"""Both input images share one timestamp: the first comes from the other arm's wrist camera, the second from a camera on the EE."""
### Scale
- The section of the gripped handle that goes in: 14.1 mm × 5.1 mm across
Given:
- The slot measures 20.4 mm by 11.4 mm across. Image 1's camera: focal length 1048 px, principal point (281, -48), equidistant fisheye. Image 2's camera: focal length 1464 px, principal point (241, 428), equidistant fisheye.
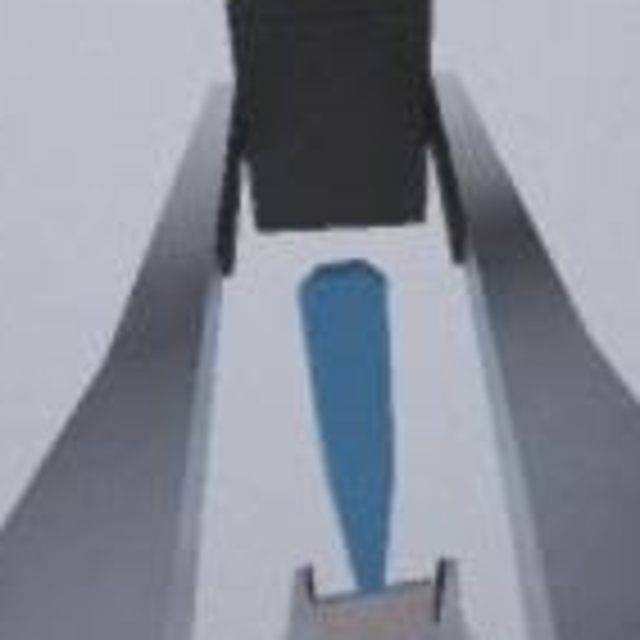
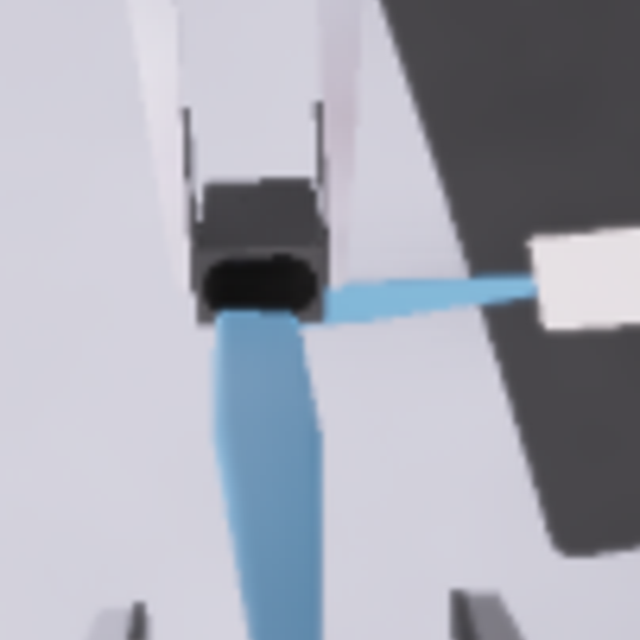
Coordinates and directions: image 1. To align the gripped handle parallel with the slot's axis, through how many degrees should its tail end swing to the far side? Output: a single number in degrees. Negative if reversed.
+3
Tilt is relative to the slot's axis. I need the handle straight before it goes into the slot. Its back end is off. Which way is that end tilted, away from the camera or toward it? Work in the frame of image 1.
Toward the camera.
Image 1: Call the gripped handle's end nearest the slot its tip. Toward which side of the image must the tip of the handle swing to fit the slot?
Right
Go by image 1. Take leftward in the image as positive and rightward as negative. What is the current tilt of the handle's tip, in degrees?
2°
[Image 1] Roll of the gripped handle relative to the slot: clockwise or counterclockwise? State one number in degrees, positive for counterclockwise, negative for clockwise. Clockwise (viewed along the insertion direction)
-7
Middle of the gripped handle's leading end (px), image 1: (340, 268)
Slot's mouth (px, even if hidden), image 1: (339, 191)
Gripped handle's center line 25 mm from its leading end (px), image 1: (349, 365)
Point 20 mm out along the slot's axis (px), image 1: (343, 279)
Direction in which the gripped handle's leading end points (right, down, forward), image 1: [-0.10, -0.85, -0.51]
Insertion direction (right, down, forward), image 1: [-0.07, -0.83, -0.56]
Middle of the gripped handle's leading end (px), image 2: (256, 320)
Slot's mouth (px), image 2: (259, 286)
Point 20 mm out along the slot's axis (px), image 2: (259, 322)
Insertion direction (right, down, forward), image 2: [0.01, -0.38, 0.93]
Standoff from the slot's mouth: 17.9 mm
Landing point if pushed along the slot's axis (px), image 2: (257, 289)
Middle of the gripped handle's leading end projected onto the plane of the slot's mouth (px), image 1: (335, 188)
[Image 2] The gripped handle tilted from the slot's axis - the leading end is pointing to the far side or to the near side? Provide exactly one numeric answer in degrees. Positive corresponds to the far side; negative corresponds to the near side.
+3
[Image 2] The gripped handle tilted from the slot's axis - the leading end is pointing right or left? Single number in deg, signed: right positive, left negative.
-2
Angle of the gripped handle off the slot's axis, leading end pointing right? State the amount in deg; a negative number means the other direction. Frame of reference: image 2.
-2
